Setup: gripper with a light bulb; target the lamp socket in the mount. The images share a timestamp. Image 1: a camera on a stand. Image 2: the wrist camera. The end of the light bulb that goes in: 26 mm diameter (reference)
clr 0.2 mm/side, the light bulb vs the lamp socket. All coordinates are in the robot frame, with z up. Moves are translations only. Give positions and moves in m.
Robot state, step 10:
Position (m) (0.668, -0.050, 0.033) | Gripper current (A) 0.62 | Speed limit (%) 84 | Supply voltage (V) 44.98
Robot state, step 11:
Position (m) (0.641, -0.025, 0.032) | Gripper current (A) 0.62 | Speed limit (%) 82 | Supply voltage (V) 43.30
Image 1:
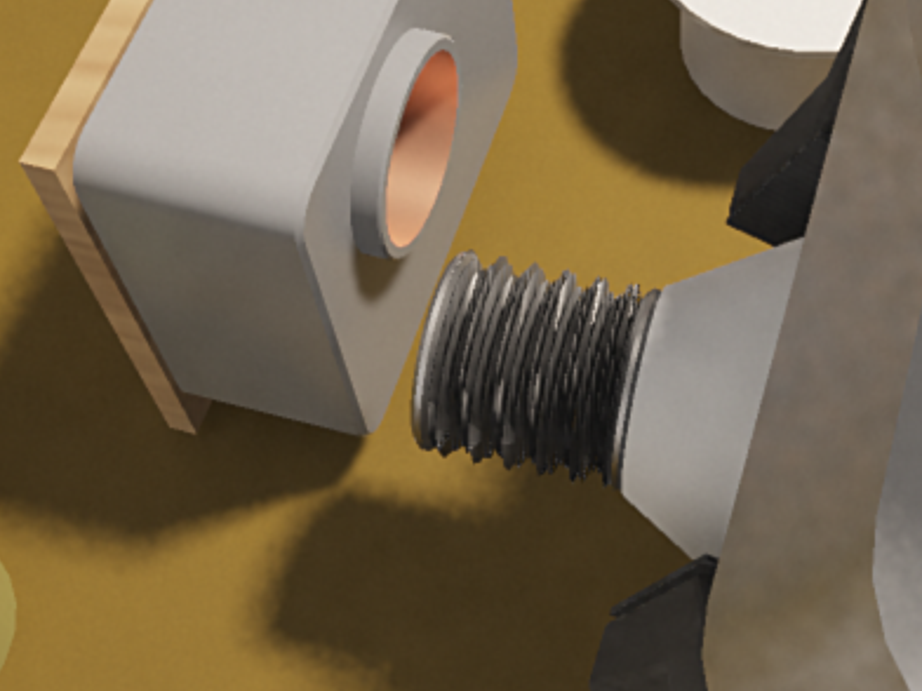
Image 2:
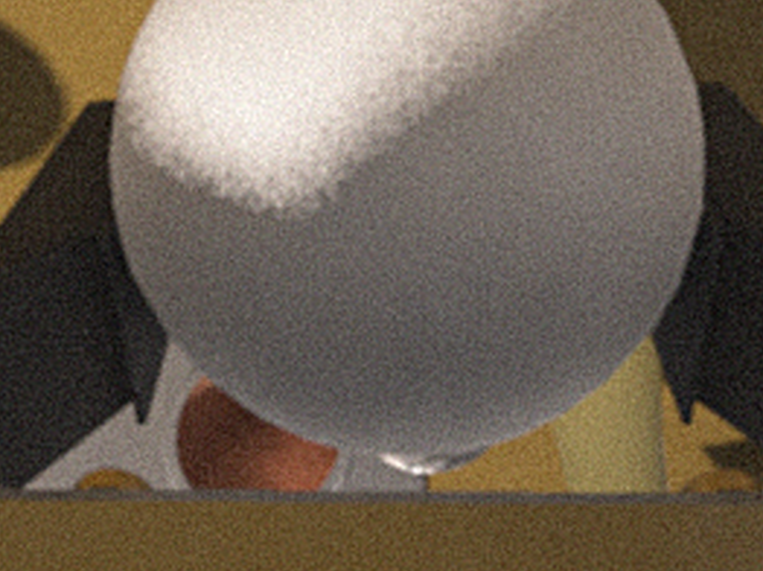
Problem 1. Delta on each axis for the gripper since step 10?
(-0.027, 0.025, -0.001)
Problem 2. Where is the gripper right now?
(0.641, -0.025, 0.032)
